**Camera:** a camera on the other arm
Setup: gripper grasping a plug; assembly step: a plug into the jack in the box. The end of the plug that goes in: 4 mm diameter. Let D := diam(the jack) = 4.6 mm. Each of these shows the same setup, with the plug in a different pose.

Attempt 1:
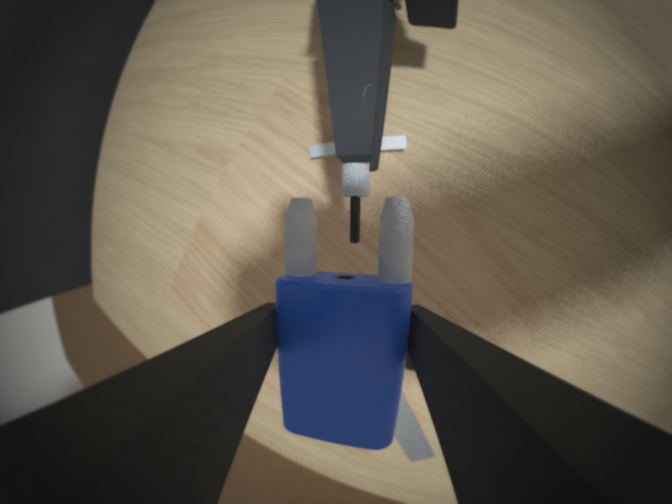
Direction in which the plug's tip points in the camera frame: [-0.01, 0.99, 0.12]

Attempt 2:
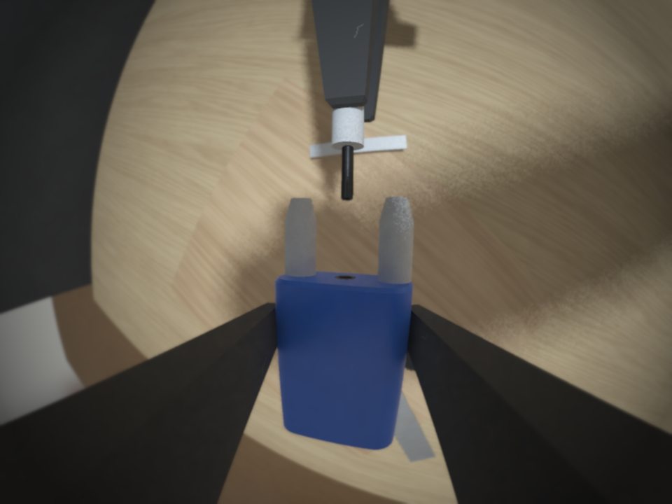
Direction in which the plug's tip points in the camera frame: [-0.02, 1.00, 0.09]

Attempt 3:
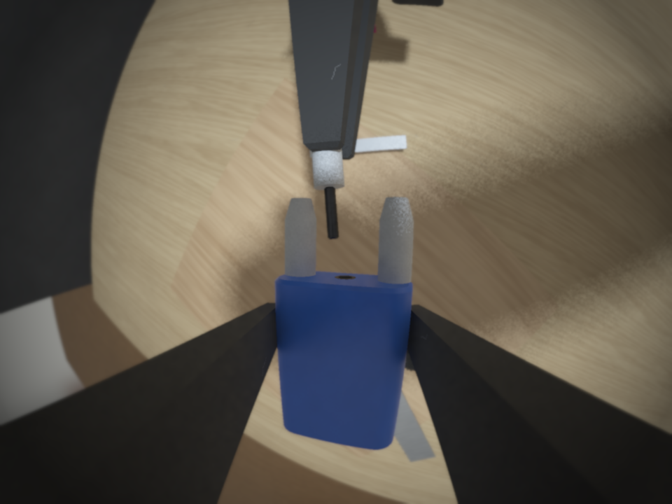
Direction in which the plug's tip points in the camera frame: [0.08, 1.00, 0.06]

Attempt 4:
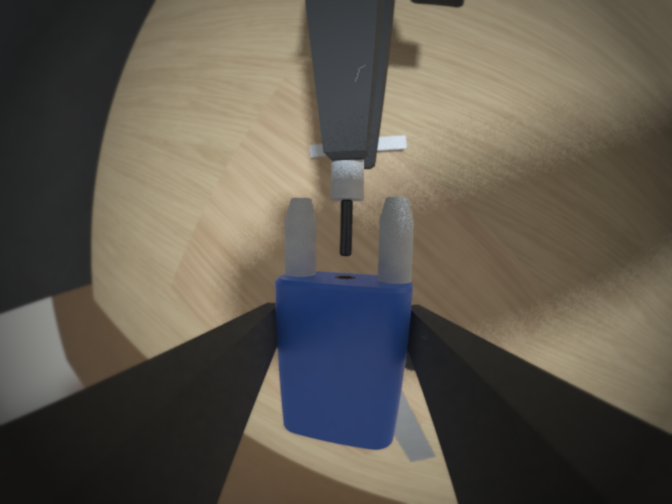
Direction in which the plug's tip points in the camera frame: [-0.02, 1.00, 0.09]

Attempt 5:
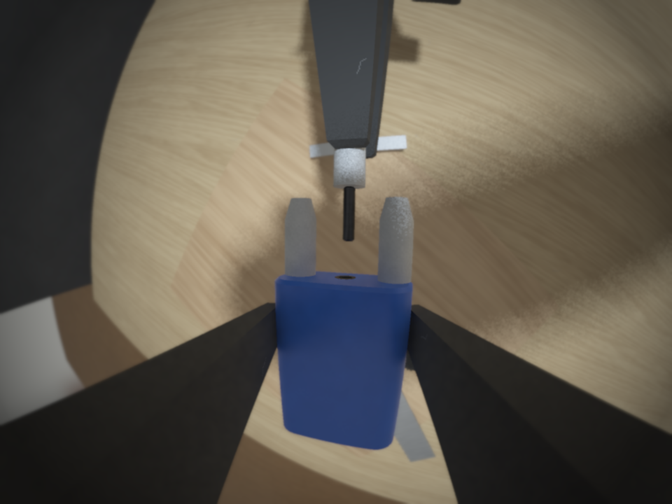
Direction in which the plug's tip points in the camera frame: [-0.02, 1.00, 0.09]

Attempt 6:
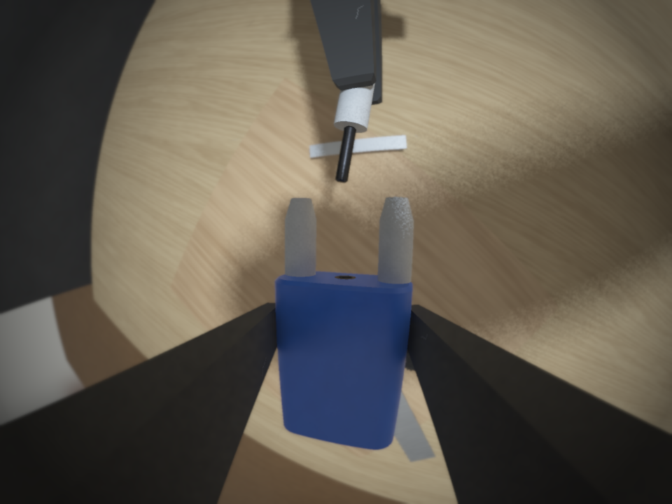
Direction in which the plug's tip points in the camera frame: [-0.17, 0.98, 0.13]

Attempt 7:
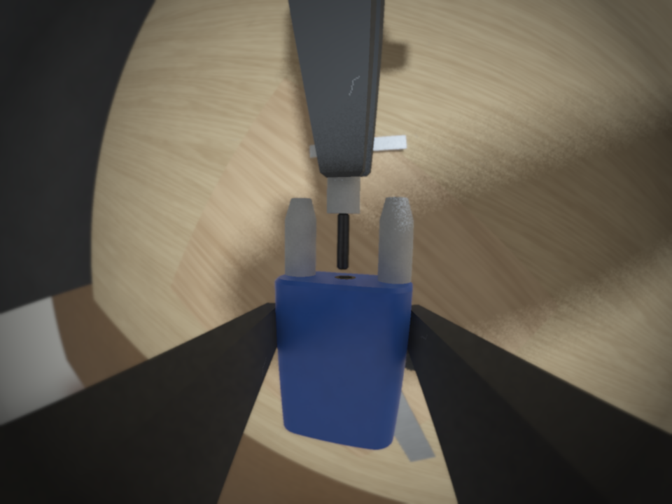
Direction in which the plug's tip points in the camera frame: [-0.01, 0.99, 0.12]

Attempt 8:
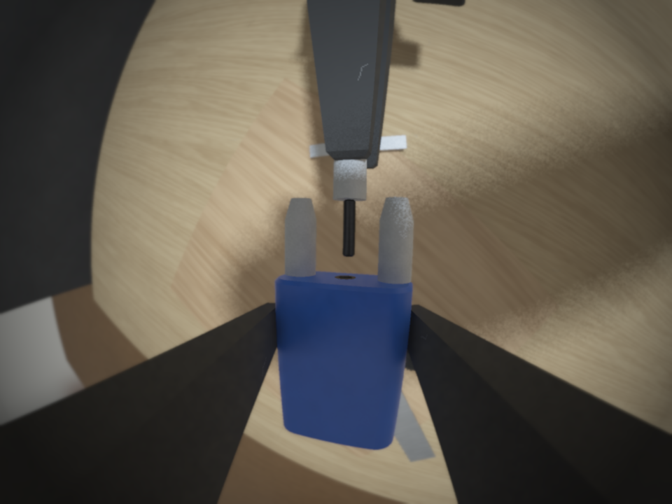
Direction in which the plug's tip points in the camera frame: [-0.02, 1.00, 0.09]
